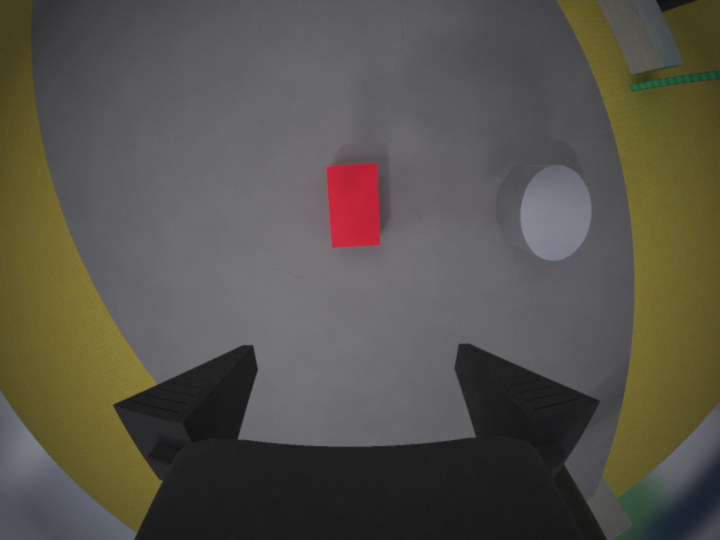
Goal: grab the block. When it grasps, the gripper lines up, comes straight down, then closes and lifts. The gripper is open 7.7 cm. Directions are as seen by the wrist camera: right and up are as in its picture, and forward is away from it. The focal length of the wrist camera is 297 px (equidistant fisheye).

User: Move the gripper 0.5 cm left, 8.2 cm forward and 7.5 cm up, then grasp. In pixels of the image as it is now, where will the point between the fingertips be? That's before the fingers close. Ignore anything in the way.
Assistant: [349, 205]

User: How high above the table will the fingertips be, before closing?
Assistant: 1.4 cm

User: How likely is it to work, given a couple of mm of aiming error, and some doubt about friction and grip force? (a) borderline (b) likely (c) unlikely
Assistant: b
